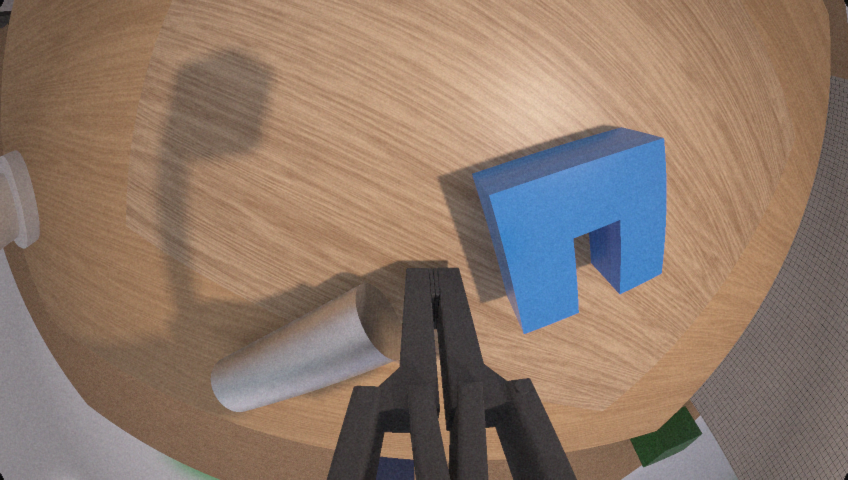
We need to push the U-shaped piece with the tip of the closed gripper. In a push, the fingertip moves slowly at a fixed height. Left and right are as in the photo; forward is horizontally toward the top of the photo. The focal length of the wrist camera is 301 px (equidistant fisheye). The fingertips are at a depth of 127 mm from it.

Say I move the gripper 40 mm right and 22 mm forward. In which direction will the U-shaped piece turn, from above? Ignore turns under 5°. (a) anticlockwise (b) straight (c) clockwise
b

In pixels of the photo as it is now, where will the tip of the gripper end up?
(529, 238)

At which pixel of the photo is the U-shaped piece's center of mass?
(580, 221)

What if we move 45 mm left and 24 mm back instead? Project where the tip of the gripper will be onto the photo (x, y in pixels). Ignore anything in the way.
(337, 328)
